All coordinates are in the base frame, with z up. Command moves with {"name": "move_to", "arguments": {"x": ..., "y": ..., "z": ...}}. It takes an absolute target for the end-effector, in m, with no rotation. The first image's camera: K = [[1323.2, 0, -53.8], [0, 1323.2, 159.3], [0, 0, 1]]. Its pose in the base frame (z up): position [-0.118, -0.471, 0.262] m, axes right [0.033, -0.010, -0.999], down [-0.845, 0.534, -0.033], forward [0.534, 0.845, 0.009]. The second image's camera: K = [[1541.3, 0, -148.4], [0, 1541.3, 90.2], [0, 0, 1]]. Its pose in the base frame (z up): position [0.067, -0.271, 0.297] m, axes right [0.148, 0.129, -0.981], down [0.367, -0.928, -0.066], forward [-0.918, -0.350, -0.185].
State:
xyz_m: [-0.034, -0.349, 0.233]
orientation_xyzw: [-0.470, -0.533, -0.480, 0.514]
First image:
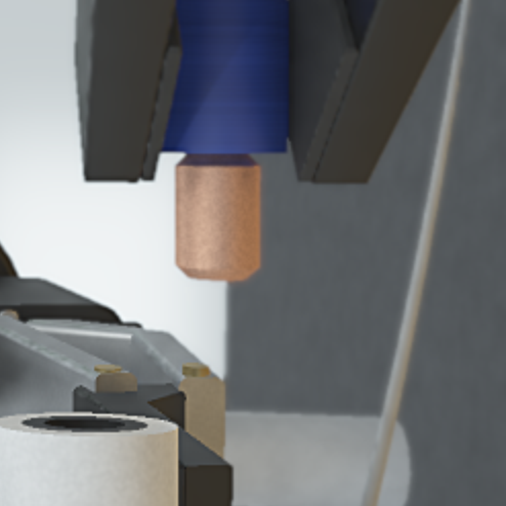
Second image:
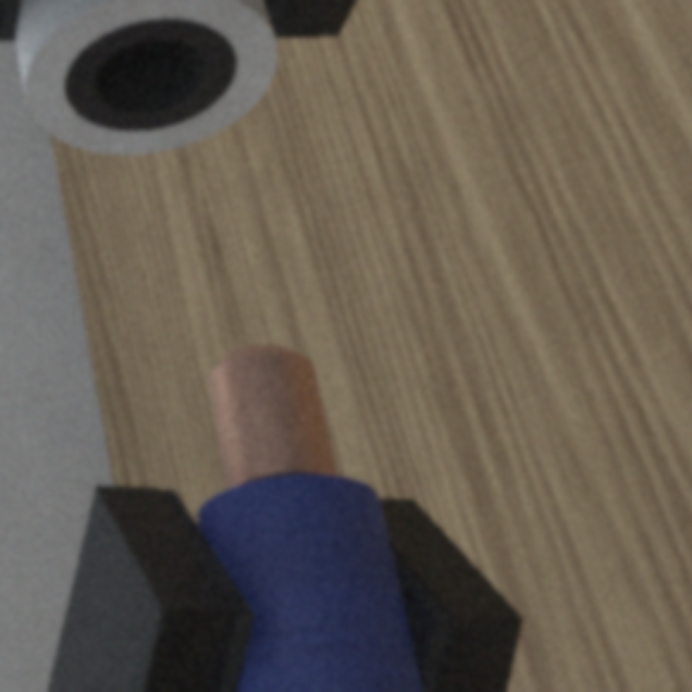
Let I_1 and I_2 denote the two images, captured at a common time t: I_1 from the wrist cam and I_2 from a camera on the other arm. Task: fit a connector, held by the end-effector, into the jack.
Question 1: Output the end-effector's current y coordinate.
-0.349 m

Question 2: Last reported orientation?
[-0.470, -0.533, -0.480, 0.514]
